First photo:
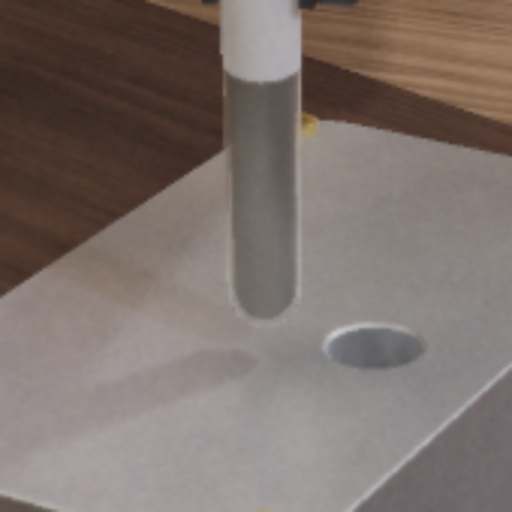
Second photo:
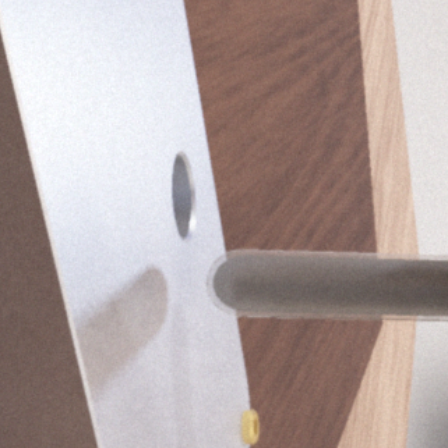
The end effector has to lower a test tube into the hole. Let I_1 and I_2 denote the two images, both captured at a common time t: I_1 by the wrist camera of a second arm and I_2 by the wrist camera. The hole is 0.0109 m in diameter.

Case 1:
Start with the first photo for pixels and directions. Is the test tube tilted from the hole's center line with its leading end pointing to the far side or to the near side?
far side
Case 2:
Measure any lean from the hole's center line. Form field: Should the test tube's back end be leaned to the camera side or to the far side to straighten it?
The back end should be leaned 9° to the far side.
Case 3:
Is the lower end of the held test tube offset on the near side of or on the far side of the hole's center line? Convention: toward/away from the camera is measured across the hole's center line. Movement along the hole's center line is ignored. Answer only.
near side
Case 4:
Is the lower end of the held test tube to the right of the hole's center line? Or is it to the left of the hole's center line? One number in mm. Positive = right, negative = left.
-12.3
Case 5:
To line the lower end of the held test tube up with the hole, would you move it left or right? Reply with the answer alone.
right
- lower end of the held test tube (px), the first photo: (265, 319)
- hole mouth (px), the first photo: (374, 345)
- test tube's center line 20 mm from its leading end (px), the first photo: (263, 167)
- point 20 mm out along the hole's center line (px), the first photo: (374, 180)
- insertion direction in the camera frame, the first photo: [0.02, 0.84, 0.55]
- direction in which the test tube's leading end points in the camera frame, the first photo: [0.00, 0.73, 0.68]
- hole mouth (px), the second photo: (184, 196)
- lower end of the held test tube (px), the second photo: (206, 282)
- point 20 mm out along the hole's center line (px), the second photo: (341, 188)
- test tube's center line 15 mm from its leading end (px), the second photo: (330, 285)
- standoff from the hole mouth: 3.8 mm
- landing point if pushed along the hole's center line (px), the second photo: (176, 283)
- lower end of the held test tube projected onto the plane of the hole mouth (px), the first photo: (266, 350)
